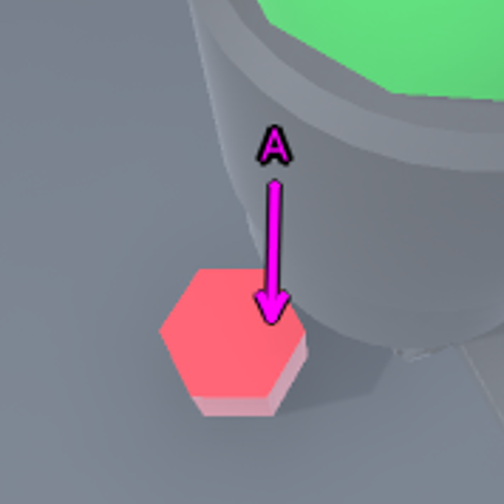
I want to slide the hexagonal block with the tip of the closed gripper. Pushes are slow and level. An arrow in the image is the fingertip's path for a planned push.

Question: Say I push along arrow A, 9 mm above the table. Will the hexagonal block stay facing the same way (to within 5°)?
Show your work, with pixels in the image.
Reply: The push goes from (274, 185) to (271, 318).
In the image, it goes mostly down.
The center of mass is at (236, 344). Projected to the push's height, it's at (238, 350).
The push's line passes right of the center of mass.
Pushing down, right of the center of mass, turns it clockwise.
Answer: No
